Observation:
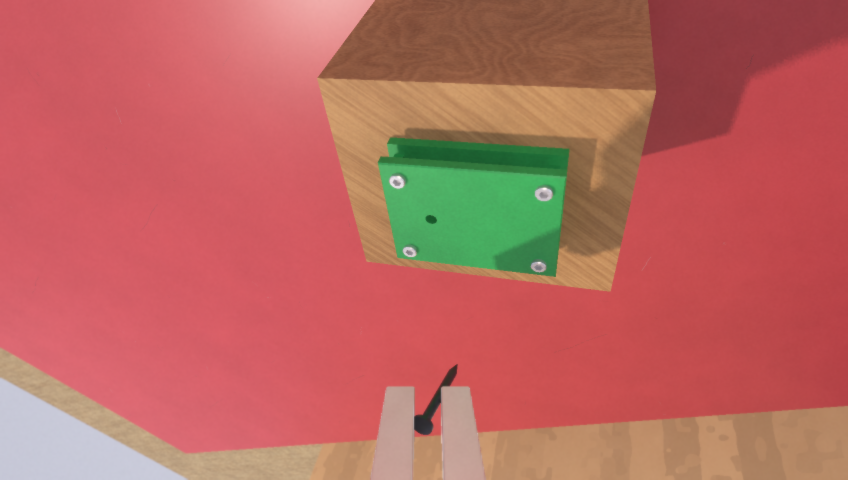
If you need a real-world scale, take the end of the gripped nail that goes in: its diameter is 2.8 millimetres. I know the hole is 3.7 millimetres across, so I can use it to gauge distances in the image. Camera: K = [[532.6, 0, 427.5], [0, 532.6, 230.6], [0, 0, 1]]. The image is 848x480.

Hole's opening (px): (431, 219)
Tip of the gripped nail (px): (457, 364)
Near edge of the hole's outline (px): (431, 215)
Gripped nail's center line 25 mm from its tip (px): (425, 418)
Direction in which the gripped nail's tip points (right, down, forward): [0.39, -0.40, 0.83]
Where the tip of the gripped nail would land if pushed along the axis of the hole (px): (472, 298)
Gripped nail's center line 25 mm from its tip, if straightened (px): (439, 440)
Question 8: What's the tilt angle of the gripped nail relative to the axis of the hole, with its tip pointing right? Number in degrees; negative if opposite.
13
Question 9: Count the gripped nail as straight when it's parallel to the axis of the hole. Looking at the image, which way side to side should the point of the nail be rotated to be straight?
Left
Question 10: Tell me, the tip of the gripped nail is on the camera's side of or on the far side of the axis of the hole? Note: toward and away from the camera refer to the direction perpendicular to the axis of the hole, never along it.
Far side
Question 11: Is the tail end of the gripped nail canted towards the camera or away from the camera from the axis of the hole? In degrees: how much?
Towards, 18 deg
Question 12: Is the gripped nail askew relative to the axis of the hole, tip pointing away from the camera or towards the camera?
Away
